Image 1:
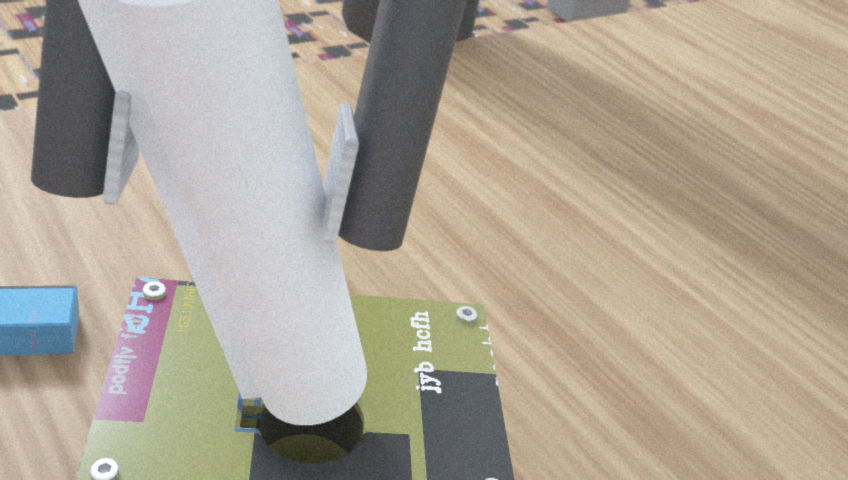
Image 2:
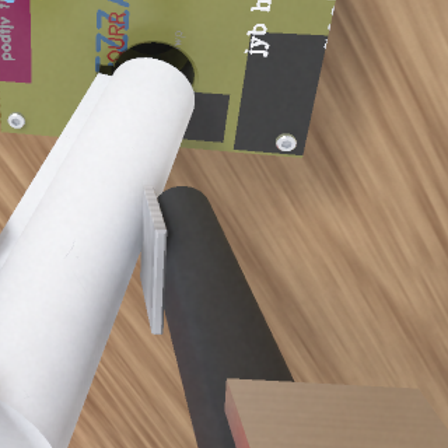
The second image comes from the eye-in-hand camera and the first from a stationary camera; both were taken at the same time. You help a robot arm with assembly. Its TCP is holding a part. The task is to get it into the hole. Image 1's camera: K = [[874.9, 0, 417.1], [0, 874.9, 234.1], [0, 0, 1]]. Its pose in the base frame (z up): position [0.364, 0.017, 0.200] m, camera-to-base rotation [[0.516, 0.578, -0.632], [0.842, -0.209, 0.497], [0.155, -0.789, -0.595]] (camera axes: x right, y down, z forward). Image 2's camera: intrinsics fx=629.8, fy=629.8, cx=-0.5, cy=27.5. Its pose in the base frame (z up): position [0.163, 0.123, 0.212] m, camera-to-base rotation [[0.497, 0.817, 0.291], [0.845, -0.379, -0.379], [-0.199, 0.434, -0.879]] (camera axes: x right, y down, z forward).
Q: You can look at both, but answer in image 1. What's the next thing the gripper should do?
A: Tilt the part's tail end 15.1° right and 6.5° away from the camera, pivoting on its tip. Shift the part 0.7 mm right and 1.6 mm towards the camera. Then guide it straight in.
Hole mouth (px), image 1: (312, 417)
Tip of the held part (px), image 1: (313, 379)
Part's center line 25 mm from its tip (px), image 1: (290, 303)
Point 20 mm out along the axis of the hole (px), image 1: (320, 354)
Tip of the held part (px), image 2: (151, 93)
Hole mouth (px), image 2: (152, 79)
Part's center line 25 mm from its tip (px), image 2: (124, 150)
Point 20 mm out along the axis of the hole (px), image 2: (153, 118)
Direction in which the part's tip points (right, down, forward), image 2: [0.45, -0.49, 0.75]
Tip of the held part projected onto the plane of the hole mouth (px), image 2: (151, 74)
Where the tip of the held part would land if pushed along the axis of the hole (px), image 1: (309, 411)
